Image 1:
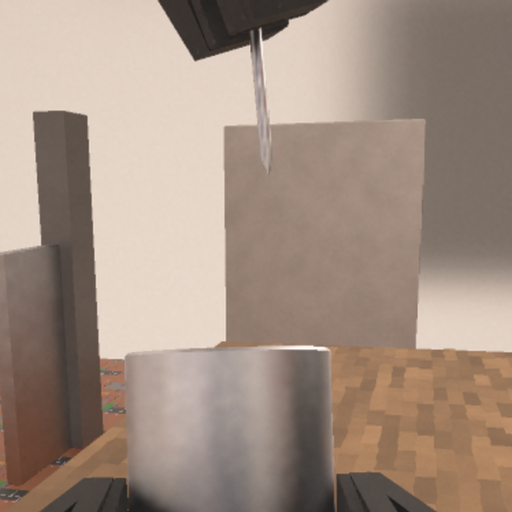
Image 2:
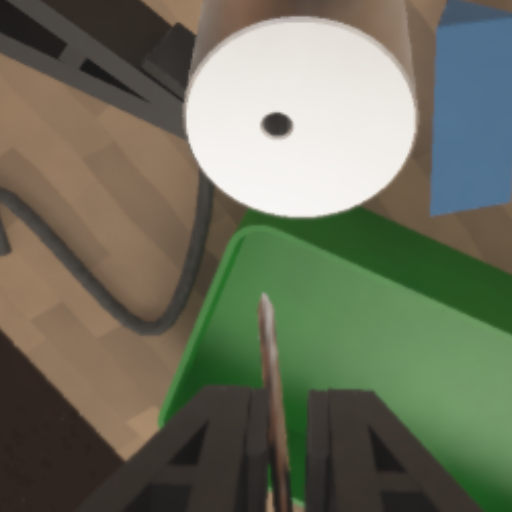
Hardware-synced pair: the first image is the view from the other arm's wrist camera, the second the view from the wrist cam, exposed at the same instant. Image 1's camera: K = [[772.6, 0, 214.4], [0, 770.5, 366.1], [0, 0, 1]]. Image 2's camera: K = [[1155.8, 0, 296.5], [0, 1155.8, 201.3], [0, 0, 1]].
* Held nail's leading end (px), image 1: (268, 174)
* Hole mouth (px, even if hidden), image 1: (240, 350)
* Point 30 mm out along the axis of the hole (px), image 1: (234, 157)
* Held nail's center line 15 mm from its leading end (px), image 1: (260, 84)
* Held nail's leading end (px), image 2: (264, 293)
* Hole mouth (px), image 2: (276, 126)
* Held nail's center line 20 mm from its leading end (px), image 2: (274, 415)
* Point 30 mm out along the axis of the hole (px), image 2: (268, 265)
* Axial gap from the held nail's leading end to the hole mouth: 28 mm
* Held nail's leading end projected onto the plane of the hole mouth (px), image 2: (272, 162)
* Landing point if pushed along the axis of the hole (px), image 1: (273, 349)

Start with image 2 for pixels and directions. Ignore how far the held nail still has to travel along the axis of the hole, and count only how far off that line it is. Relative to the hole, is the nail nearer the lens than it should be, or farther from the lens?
Farther

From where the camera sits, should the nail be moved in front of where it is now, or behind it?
in front

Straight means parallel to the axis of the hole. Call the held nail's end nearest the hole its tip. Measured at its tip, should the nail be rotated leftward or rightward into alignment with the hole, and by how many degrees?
Rightward, 5.6°

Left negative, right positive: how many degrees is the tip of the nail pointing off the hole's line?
-5.6°

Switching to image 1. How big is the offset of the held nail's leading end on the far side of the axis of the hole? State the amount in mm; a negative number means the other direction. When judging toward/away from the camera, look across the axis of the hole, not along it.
+3

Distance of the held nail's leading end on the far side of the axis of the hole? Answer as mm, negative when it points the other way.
+3

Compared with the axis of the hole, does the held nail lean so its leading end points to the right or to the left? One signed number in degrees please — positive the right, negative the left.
+3.5

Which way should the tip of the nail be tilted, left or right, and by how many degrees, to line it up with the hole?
Left, 3.5 degrees
